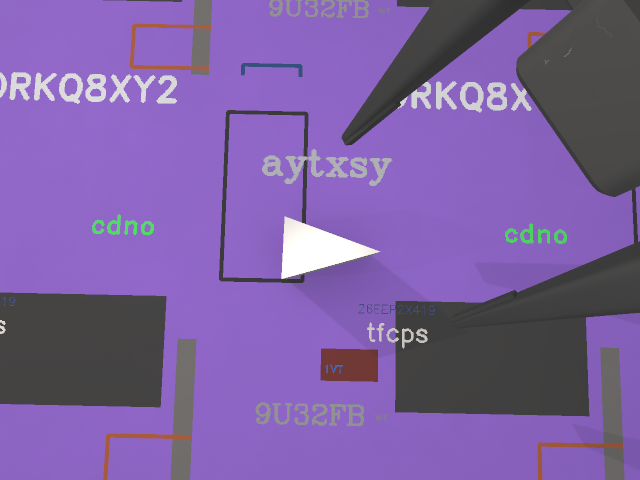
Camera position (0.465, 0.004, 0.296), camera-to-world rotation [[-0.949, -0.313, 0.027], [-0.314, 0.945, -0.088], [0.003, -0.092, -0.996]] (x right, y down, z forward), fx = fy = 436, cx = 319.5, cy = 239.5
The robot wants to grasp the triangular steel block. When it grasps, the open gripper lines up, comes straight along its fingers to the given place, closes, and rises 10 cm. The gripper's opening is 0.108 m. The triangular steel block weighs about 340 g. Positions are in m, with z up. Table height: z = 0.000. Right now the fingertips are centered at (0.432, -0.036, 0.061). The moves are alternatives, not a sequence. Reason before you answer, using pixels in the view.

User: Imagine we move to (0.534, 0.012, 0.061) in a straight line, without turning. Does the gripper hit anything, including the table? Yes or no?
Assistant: Path of the gripper's tip: (399, 229) to (193, 254)
Height above the table: 0.061 m to 0.061 m
Nothing is in the way.
Answer: No

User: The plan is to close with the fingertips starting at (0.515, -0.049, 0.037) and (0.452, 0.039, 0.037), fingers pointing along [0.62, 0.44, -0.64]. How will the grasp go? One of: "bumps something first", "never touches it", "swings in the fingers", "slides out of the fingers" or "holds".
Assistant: Open fingertips: (268, 172) and (320, 345)
Their height above the table: 0.037 m
Way in: clear.
The fingers overlap it by 0.013 m from their tips.
Width at the pads: 0.034 m
Once gripped, the pads press on it head-on.
Weight: about 340 g
Center of mass: (315, 251)
The pads can hold that.
Answer: holds

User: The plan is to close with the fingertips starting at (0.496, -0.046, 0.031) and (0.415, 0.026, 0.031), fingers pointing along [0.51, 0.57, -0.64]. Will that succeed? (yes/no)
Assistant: Open fingertips: (296, 188) and (386, 342)
Their height above the table: 0.031 m
Way in: clear.
The fingers overlap it by 0.021 m from their tips.
Width at the pads: 0.028 m
Once gripped, the pads press on it about 20° from head-on.
Weight: about 340 g
Center of mass: (315, 251)
The pads can hold that.
Answer: yes

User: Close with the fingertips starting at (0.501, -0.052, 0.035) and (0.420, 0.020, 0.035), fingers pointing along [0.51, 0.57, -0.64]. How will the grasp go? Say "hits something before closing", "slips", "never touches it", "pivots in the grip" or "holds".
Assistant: Open fingertips: (291, 175) and (382, 330)
Their height above the table: 0.035 m
Way in: clear.
The fingers overlap it by 0.016 m from their tips.
Width at the pads: 0.025 m
Once gripped, the pads press on it about 20° from head-on.
Weight: about 340 g
Center of mass: (315, 251)
The pads can hold that.
Answer: holds
